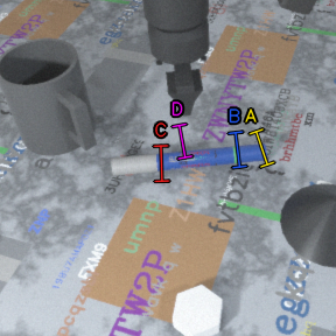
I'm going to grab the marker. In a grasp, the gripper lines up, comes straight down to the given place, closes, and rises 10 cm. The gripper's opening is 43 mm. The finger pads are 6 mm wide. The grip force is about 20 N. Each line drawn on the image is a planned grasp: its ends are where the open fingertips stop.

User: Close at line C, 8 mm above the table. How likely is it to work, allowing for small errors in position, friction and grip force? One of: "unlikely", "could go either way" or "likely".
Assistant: likely
